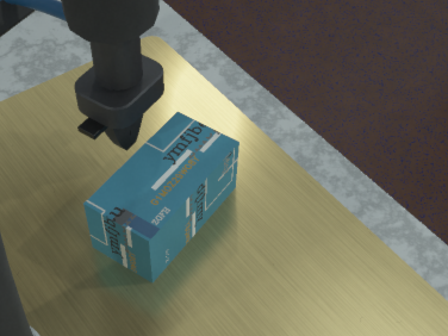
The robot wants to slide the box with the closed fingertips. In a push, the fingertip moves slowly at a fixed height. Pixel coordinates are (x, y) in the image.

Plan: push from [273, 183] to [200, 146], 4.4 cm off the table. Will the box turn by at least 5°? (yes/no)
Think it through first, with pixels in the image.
In the image, it goes mostly left.
The center of mass is at [165, 195]. Projected to the push's height, it's at [165, 187].
The push's line passes above the center of mass.
Pushing left, above the center of mass, turns it counterclockwise.
Answer: yes
